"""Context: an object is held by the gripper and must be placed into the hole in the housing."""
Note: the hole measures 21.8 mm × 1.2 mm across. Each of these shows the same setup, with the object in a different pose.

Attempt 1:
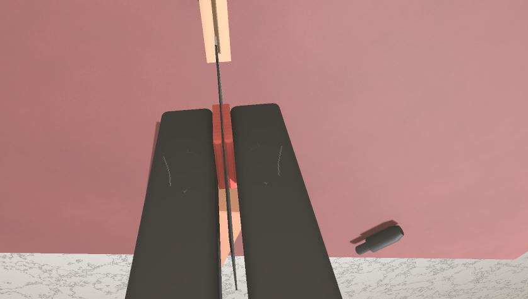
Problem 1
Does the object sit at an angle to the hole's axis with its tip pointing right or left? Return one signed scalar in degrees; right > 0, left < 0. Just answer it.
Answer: 0
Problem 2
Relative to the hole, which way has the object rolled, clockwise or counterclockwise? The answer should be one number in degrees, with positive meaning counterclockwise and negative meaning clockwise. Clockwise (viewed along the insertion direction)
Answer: 0
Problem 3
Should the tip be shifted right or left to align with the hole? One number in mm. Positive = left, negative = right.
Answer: 0.0
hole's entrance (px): (215, 24)
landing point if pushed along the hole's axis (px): (215, 24)
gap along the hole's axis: 24.7 mm

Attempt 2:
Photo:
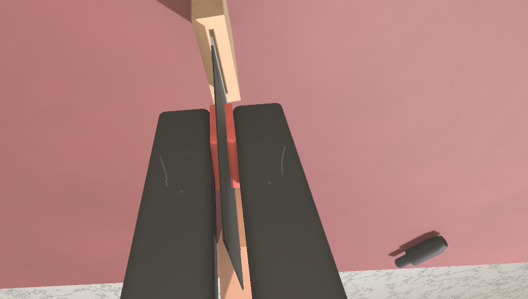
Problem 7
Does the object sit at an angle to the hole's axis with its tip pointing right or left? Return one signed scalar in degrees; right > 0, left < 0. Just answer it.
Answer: 0
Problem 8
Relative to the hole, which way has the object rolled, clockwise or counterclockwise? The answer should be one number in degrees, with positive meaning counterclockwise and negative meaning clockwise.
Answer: 0
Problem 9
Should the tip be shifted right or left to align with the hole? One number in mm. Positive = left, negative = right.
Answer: 0.1
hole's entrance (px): (218, 64)
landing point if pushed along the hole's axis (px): (218, 64)
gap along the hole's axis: 2.6 mm

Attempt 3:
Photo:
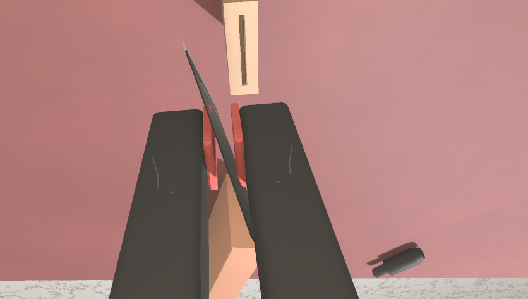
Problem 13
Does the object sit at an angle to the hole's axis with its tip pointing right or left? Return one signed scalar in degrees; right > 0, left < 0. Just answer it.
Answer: -12
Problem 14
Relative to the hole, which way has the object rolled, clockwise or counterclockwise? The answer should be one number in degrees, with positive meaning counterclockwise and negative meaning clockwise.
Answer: 15
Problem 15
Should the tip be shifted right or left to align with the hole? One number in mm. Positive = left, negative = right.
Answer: -12.6
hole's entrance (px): (242, 53)
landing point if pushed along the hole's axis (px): (198, 70)
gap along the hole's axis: 0.7 mm

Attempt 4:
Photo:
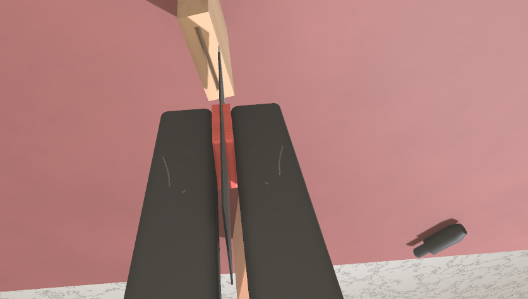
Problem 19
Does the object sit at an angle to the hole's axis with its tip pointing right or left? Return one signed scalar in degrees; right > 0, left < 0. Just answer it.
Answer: 2
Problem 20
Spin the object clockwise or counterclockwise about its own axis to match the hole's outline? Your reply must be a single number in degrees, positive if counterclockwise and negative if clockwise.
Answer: 10
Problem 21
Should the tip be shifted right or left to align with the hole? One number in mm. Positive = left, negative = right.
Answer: 3.5
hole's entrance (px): (208, 61)
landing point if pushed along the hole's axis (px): (221, 69)
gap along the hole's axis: 5.2 mm

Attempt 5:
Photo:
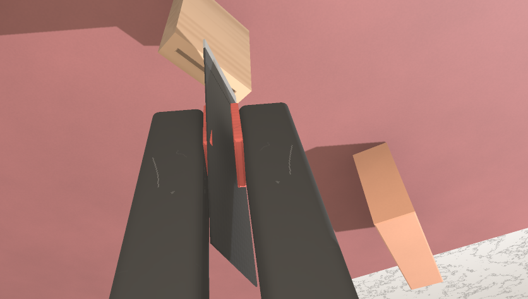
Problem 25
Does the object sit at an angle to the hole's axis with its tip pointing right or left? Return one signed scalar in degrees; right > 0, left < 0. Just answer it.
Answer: -5
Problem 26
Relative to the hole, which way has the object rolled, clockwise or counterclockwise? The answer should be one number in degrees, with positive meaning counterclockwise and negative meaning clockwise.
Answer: -26
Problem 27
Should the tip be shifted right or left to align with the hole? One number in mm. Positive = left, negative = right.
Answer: 3.8
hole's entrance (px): (206, 72)
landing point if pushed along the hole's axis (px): (221, 57)
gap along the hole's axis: 6.6 mm

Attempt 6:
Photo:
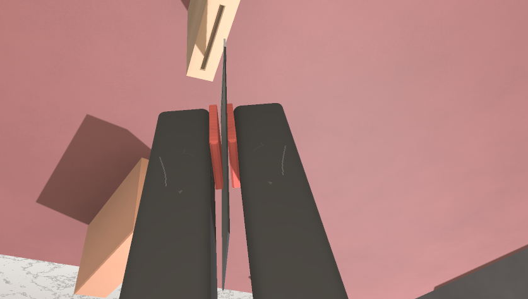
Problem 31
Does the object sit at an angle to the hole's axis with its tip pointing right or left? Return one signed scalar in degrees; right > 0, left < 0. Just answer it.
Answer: 2
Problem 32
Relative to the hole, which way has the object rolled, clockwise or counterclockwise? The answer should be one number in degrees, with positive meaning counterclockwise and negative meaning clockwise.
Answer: 14
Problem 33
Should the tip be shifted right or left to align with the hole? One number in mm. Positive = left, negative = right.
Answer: 2.6
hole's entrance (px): (211, 39)
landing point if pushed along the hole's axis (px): (221, 51)
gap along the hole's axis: 10.5 mm

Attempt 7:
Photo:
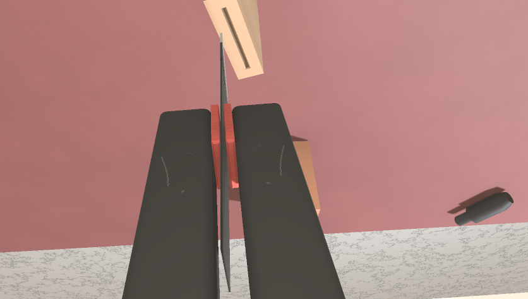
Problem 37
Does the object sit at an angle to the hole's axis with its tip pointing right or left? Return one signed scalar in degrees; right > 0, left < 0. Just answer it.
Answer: 0
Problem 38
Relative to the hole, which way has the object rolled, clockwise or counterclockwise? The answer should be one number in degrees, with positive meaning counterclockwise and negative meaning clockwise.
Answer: -16
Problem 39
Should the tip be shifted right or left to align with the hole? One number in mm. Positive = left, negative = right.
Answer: -3.6
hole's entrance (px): (236, 40)
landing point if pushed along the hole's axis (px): (224, 44)
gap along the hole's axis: 9.1 mm

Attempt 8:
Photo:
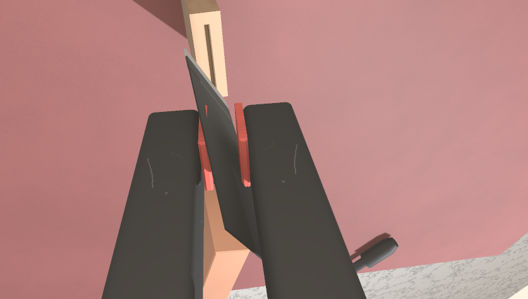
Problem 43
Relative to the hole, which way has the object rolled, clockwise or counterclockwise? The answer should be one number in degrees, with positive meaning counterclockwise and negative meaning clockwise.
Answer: 26
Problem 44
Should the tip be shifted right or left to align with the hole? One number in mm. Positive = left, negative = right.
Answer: -2.6
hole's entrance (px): (210, 59)
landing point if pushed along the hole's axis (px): (201, 60)
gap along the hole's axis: 8.7 mm
